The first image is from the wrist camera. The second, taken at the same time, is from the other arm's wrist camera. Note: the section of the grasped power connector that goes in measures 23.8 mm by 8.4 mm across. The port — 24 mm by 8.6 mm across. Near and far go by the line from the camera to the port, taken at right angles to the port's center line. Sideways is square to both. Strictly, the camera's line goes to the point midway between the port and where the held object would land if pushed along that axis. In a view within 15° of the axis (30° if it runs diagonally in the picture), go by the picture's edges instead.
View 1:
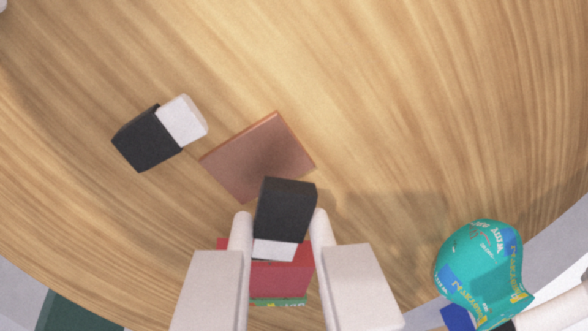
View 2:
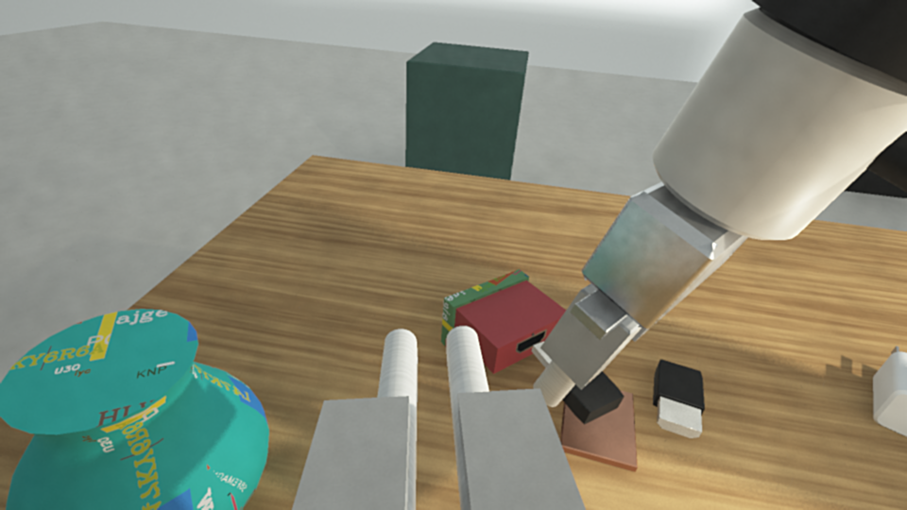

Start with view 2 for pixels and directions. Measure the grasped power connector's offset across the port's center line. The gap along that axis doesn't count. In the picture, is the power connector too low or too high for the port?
It's too high in the picture.
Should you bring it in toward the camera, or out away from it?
Out away from it
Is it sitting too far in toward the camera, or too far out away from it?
Too far in toward the camera
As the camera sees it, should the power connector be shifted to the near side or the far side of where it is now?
the far side
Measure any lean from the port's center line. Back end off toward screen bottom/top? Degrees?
Toward screen bottom, 8°
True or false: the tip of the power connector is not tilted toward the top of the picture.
False
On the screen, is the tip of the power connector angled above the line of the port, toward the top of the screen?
Yes
